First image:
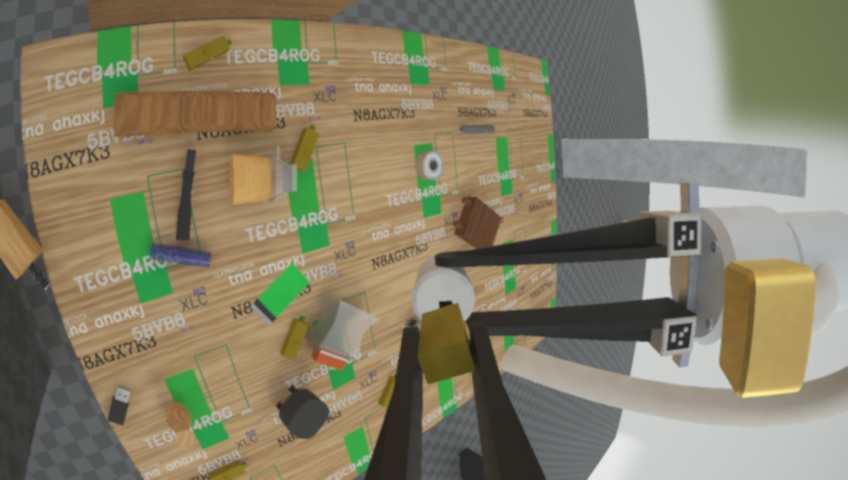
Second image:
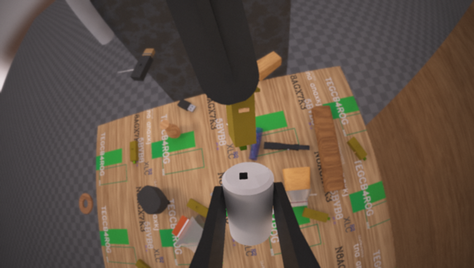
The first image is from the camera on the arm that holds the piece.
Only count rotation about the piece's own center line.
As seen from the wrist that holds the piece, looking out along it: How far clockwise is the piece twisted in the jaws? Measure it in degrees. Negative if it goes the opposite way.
-14

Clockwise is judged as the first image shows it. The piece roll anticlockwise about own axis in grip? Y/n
yes

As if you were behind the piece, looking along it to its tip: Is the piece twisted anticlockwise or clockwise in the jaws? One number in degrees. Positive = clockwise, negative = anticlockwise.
-14
